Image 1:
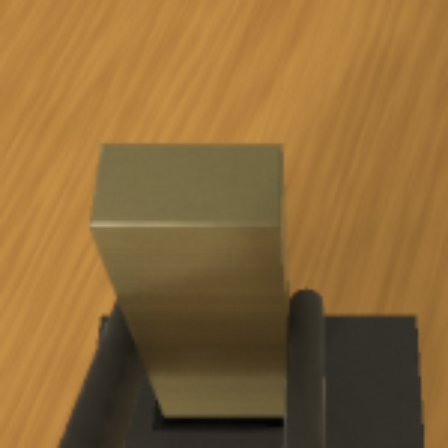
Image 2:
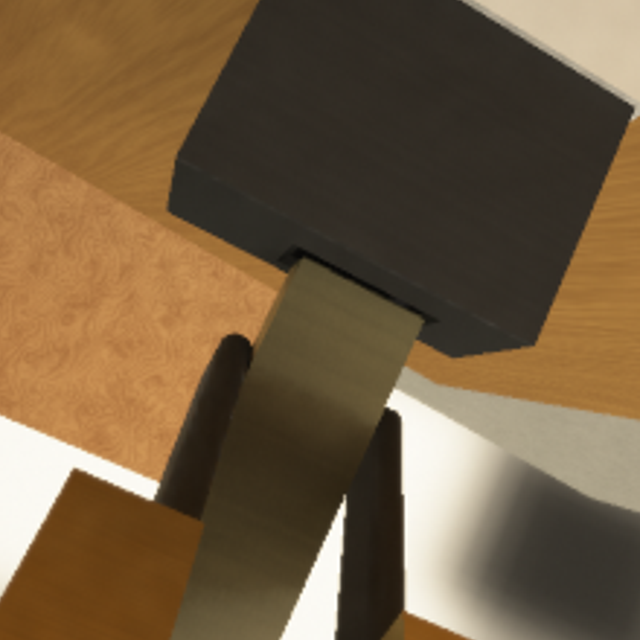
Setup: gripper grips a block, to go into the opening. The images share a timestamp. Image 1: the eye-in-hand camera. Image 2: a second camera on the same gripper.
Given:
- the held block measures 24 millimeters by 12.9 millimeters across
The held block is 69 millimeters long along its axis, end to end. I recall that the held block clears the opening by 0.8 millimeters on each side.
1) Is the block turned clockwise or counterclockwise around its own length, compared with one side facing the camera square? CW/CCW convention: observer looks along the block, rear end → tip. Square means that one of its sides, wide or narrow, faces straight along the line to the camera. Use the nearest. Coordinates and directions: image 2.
clockwise

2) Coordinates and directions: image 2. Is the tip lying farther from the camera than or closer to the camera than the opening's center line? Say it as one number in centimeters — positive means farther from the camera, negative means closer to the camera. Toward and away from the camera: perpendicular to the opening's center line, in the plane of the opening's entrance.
0.04

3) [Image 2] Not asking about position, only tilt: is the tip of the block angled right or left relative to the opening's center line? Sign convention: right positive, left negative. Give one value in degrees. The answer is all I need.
-0.2
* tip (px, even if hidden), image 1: [229, 385]
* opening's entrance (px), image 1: [230, 387]
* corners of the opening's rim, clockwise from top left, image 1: [167, 352], [297, 352], [296, 423], [161, 423]
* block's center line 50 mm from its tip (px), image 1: [203, 256]
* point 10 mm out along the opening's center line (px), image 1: [226, 367]
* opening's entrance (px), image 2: [356, 289]
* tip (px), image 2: [356, 291]
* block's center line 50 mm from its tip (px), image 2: [234, 553]
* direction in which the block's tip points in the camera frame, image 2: [0.41, -0.89, 0.20]
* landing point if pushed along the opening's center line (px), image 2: [357, 290]
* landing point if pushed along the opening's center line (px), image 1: [229, 385]
